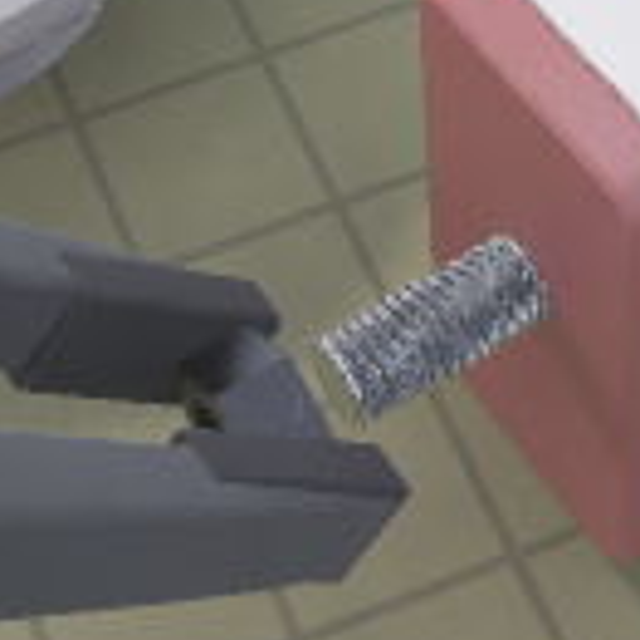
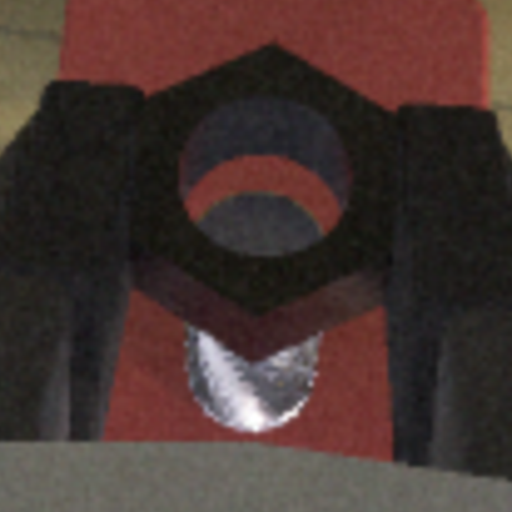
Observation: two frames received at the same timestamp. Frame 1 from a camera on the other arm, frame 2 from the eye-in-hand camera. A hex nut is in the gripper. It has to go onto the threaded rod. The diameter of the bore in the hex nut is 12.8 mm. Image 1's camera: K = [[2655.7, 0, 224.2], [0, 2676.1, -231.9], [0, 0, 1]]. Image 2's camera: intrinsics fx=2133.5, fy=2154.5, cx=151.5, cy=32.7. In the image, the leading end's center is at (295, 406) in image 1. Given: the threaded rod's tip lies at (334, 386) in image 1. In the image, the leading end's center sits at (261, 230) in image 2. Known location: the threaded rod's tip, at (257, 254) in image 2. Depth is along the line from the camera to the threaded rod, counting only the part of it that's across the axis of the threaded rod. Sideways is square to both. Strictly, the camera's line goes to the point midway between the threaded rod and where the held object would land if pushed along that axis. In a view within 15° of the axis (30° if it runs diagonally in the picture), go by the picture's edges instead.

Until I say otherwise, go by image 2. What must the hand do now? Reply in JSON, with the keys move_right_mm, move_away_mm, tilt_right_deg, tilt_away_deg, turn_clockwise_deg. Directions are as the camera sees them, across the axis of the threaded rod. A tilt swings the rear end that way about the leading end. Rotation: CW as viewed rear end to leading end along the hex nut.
{"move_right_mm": -0.2, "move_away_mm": 0.2, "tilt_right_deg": 0, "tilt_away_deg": 0, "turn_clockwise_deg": 0}
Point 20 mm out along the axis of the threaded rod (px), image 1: (189, 471)
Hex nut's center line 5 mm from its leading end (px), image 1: (259, 428)
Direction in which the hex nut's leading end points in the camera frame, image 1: [0.85, -0.42, 0.32]
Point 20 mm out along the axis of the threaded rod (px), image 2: (264, 146)
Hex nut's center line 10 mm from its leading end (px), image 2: (264, 176)
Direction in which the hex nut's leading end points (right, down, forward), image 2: [0.02, 0.47, 0.88]
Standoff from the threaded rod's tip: 0.0054 m
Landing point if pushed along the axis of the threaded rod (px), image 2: (259, 257)
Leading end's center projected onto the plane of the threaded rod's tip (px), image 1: (334, 384)
